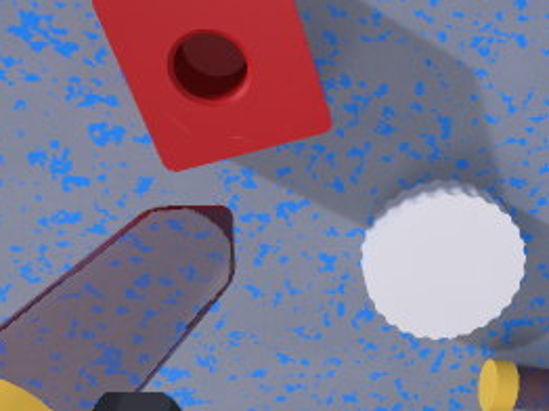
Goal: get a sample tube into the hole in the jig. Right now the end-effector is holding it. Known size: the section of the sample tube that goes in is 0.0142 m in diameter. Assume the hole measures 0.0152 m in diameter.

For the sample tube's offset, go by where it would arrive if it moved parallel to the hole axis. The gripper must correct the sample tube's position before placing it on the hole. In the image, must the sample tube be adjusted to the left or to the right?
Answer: To the left
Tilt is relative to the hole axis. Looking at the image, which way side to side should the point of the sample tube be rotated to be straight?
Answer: Left
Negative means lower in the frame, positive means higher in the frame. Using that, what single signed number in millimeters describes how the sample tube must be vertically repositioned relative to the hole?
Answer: +4.9 mm
